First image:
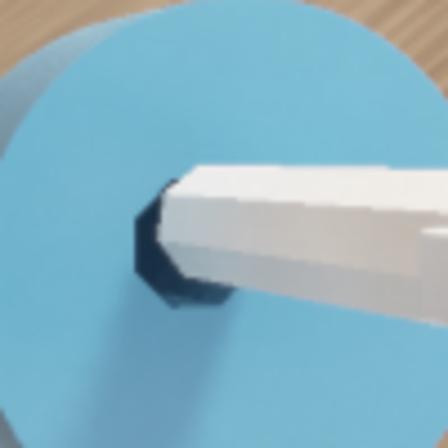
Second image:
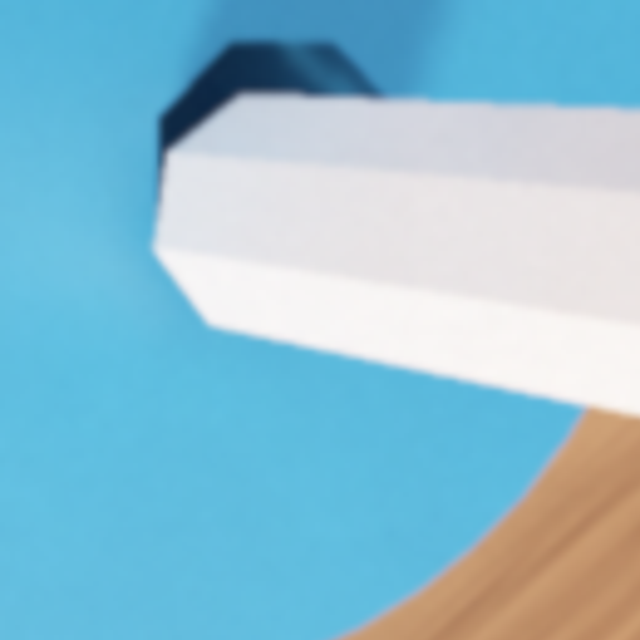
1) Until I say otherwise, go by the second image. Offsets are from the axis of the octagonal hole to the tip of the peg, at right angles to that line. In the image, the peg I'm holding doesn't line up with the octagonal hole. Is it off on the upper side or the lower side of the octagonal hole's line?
lower
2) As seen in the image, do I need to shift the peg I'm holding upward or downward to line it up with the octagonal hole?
upward
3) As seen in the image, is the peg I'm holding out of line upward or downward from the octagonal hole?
downward
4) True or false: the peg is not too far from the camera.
True
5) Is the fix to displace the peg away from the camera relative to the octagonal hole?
Yes
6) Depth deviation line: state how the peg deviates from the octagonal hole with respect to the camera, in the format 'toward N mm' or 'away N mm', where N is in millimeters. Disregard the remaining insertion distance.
toward 1.1 mm
